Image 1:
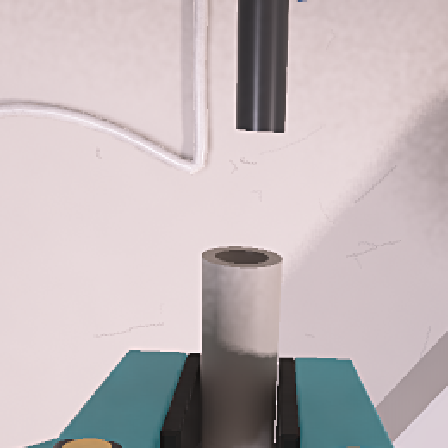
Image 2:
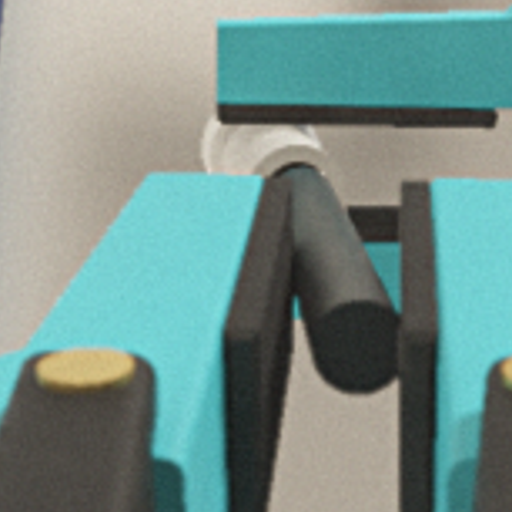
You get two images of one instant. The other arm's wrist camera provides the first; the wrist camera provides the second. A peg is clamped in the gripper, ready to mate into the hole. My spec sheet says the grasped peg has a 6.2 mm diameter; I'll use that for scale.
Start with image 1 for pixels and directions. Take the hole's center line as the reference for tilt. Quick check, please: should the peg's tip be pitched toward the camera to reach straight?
No

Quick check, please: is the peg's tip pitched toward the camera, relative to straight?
Yes

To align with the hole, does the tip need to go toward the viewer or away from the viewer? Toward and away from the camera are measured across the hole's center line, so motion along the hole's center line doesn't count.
toward

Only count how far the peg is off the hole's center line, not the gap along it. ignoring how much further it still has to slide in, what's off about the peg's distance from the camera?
it's too far
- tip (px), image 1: (260, 130)
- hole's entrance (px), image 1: (242, 256)
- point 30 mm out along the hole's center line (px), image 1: (247, 7)
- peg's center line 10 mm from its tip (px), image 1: (262, 44)
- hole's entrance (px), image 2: (297, 195)
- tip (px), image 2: (302, 199)
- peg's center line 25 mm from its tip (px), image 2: (322, 249)
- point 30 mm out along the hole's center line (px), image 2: (342, 245)
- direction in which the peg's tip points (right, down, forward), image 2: [-0.21, -0.24, 0.95]
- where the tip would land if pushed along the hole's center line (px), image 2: (282, 176)
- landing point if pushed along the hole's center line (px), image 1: (256, 254)

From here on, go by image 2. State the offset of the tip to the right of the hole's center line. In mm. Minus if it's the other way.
-1.6

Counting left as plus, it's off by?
1.6 mm
